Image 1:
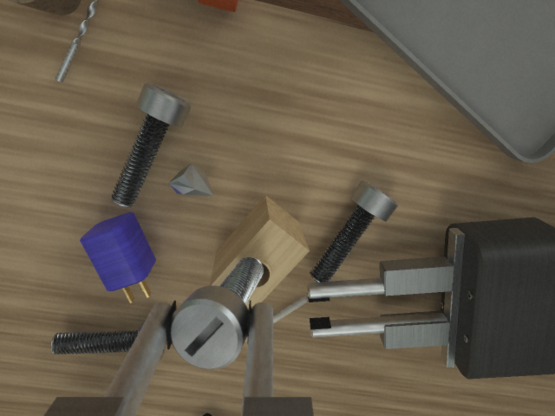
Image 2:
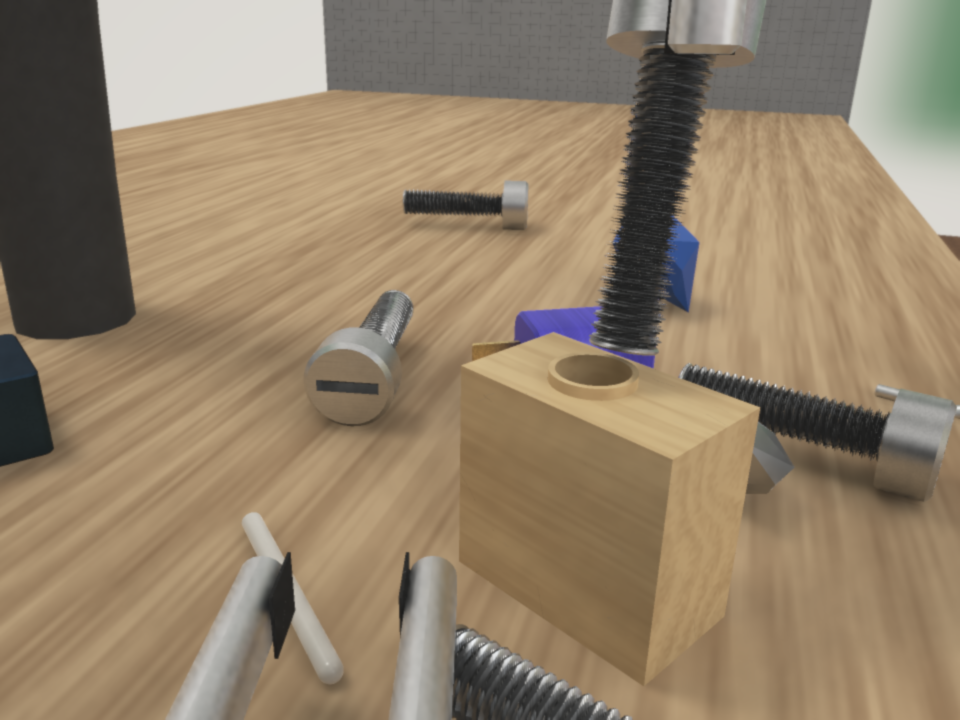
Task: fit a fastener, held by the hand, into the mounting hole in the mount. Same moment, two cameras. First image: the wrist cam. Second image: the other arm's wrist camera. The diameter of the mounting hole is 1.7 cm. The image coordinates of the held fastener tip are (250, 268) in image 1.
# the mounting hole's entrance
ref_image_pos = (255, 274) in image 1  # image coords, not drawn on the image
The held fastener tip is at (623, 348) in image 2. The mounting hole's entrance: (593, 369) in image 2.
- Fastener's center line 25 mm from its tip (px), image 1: (239, 284)
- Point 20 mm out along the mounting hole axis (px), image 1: (256, 291)
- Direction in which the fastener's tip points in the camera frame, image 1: [0.18, -0.19, 0.96]
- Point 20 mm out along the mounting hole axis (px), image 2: (600, 282)
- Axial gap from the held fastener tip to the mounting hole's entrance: 4.3 mm
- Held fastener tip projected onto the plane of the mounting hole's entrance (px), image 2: (621, 366)
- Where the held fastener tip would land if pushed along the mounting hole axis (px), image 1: (250, 265)

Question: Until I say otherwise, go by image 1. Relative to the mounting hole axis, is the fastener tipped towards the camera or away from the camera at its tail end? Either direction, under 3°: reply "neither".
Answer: Towards

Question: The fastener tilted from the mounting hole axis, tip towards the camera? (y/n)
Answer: No

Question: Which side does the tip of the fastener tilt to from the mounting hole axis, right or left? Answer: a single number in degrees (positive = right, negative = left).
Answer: 14

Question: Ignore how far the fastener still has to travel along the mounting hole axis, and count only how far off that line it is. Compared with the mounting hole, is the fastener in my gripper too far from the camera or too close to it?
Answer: It's too close to the camera.

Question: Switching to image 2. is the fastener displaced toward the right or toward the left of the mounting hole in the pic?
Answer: toward the right

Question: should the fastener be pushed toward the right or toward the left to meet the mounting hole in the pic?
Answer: toward the left
